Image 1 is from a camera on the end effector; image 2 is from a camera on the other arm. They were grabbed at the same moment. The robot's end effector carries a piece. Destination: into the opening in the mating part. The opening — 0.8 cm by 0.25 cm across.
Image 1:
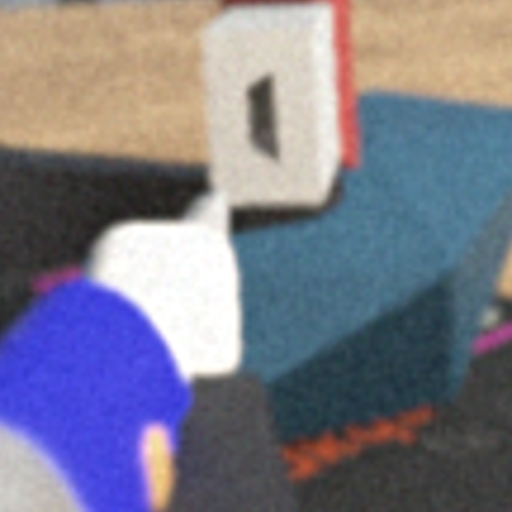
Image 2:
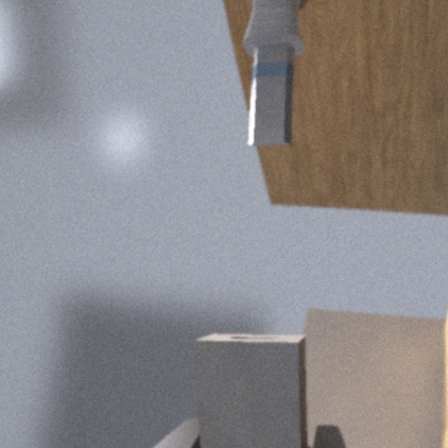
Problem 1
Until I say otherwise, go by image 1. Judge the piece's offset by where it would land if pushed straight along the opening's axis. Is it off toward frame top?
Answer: No

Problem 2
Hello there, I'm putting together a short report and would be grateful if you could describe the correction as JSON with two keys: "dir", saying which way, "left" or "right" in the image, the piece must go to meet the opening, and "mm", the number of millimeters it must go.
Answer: {"dir": "left", "mm": 0.6}

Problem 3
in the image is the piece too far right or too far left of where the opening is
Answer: too far right
